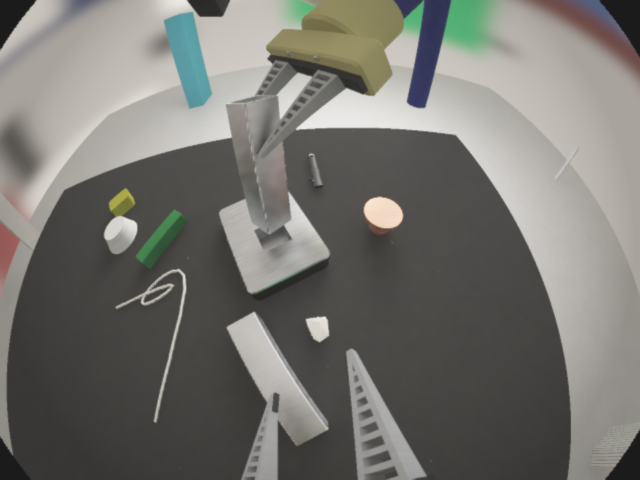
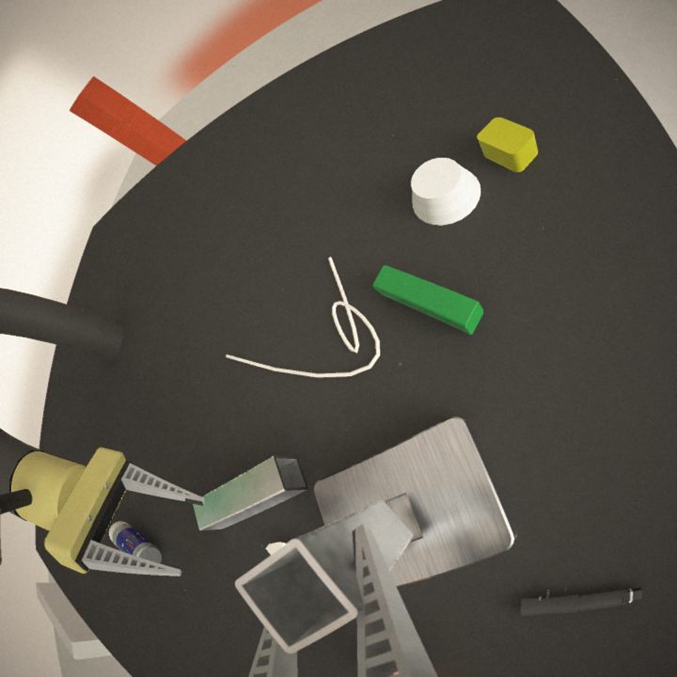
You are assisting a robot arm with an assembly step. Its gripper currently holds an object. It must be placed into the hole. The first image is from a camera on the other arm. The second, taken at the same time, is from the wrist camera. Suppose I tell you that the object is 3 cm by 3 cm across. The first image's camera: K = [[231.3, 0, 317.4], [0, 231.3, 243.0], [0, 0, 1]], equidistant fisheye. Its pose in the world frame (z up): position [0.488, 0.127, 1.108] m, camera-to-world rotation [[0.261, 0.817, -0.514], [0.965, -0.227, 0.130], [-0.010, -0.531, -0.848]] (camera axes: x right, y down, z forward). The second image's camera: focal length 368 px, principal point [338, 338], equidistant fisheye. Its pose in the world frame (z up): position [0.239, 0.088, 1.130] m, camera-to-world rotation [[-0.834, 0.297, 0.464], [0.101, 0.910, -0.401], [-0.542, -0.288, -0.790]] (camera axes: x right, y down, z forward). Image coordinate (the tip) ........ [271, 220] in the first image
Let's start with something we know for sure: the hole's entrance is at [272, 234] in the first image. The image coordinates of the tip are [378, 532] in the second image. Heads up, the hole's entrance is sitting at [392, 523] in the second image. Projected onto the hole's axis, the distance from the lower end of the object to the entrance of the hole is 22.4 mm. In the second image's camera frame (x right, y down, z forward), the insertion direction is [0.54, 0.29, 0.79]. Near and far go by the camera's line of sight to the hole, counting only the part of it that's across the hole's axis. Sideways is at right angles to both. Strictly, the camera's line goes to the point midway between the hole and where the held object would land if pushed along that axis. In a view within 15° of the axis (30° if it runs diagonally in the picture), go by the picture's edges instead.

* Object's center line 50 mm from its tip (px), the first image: [262, 175]
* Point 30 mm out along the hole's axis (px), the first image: [267, 216]
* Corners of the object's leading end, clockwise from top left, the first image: [250, 222], [273, 208], [292, 219], [269, 234]
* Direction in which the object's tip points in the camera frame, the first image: [0.03, 0.72, 0.69]
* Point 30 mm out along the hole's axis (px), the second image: [371, 530]
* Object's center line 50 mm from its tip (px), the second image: [354, 552]
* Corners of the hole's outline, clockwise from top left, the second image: [364, 508], [405, 492], [423, 538], [380, 552]
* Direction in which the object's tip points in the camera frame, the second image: [0.32, 0.31, 0.90]
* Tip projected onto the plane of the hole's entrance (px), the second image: [394, 527]
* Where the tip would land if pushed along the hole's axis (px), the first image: [274, 233]

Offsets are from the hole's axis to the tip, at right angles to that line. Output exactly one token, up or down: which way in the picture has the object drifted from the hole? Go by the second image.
down

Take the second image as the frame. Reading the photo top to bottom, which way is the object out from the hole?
Toward the bottom

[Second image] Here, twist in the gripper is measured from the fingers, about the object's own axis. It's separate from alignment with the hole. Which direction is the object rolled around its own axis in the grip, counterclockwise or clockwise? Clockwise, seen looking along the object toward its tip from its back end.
Counterclockwise

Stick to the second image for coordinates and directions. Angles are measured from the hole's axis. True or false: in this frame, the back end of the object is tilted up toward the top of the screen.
False

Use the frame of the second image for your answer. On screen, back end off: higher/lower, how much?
Lower, 6°

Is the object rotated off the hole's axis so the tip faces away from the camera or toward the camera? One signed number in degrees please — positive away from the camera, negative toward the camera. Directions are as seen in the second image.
+13

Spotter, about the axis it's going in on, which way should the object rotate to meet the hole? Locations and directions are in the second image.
Clockwise

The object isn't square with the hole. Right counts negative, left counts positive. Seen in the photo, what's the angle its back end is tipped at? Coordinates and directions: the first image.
-4°

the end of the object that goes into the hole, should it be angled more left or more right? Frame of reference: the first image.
right
